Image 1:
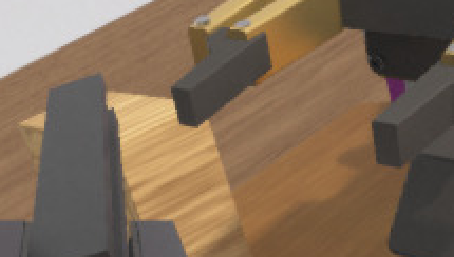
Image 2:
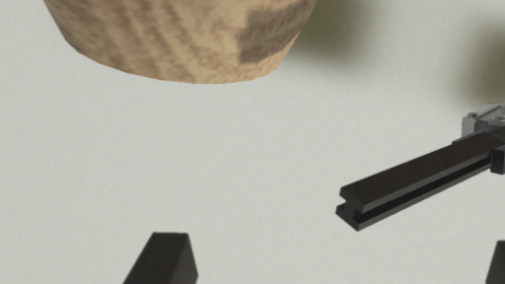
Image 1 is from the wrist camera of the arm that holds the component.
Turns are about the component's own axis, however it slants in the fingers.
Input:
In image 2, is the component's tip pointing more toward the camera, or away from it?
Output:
toward
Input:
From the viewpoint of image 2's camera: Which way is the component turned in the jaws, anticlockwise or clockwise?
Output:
clockwise
